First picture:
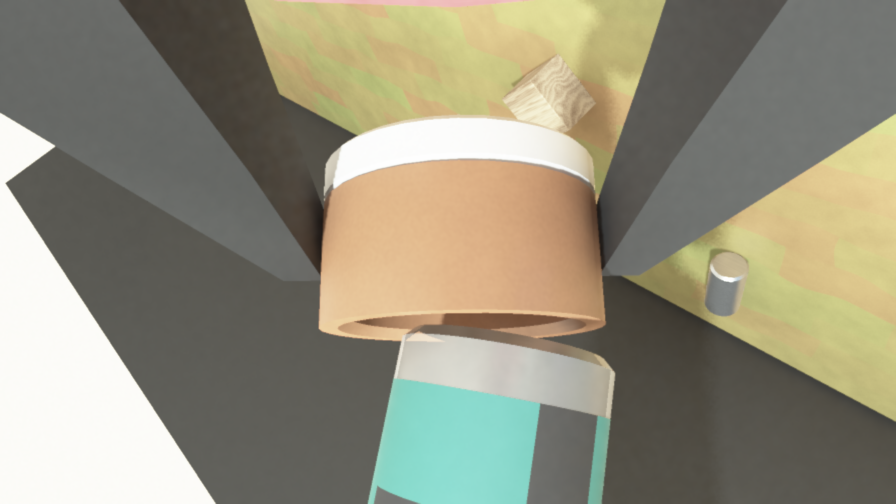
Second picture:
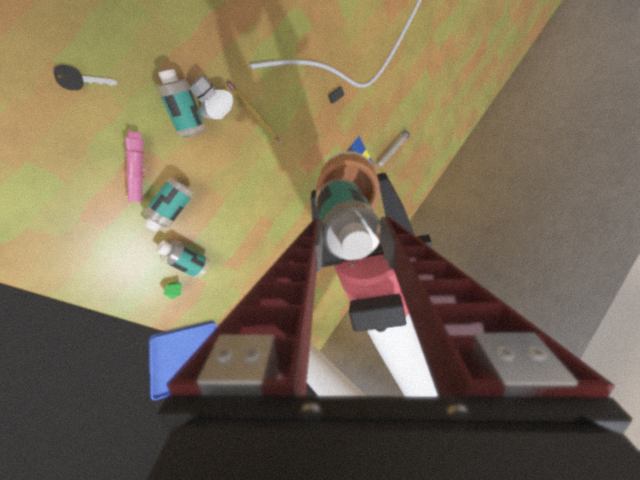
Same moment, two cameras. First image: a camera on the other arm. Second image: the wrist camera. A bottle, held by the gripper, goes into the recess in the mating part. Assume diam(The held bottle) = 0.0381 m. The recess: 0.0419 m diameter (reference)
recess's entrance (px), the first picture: (461, 329)
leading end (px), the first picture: (507, 345)
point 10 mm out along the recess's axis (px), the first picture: (462, 383)
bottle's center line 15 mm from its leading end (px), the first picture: (494, 430)
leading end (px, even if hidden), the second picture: (338, 199)
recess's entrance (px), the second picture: (347, 192)
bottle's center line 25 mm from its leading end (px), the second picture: (343, 211)
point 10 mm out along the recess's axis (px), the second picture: (347, 197)
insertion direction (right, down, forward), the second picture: [0.10, -0.51, 0.85]
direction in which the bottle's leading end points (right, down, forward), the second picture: [-0.09, -0.48, 0.87]
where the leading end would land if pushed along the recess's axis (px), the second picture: (338, 198)
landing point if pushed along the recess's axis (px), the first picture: (507, 326)

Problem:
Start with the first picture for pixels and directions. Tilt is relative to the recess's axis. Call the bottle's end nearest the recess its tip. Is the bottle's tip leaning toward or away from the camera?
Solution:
It's leaning away from the camera.

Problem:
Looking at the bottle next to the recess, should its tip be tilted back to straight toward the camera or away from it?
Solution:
Its tip should be tilted back toward the camera.

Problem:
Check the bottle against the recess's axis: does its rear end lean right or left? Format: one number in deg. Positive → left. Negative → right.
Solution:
+11

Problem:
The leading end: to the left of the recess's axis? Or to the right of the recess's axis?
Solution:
right

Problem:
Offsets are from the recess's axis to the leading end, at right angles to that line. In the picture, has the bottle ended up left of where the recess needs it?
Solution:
No

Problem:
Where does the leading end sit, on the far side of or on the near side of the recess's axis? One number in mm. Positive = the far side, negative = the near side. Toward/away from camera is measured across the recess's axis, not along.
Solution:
-2.7

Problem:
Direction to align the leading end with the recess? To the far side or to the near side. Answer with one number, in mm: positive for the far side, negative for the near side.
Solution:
+2.7

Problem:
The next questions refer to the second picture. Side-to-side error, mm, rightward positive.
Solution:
-6.9 mm

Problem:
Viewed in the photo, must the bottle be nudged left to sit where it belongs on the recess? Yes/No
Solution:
No
